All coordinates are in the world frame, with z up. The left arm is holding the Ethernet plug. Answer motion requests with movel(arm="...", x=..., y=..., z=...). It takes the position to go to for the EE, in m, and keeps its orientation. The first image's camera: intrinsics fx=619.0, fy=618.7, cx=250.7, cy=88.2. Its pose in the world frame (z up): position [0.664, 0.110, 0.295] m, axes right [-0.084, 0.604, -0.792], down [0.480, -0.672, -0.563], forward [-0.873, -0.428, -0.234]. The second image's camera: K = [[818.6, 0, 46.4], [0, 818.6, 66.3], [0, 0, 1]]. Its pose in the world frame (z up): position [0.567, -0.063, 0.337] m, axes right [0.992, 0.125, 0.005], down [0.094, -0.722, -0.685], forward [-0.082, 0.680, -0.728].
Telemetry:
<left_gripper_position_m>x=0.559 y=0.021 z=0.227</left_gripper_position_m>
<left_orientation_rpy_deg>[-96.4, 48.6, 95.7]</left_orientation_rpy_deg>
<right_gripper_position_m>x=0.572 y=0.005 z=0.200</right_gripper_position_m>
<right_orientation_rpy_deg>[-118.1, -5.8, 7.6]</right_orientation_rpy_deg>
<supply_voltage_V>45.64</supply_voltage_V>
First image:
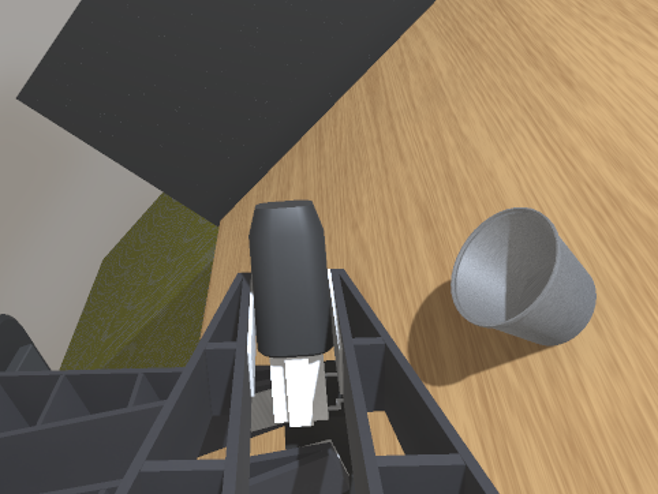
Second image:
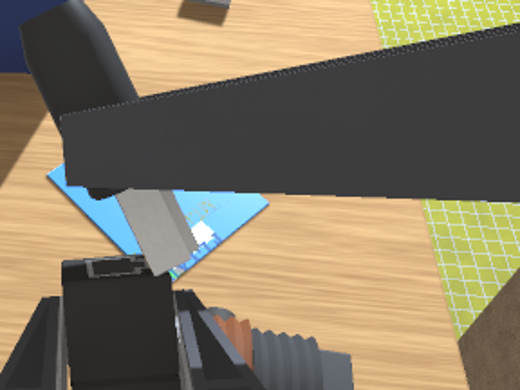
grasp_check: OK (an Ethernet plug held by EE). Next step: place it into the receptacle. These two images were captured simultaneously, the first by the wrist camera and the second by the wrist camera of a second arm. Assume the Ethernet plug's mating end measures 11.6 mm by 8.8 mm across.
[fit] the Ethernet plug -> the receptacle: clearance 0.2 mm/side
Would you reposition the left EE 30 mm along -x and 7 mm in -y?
movel(arm="left", x=0.529, y=0.014, z=0.227)
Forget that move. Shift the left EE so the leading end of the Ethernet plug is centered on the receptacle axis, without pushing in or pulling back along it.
movel(arm="left", x=0.550, y=0.023, z=0.222)
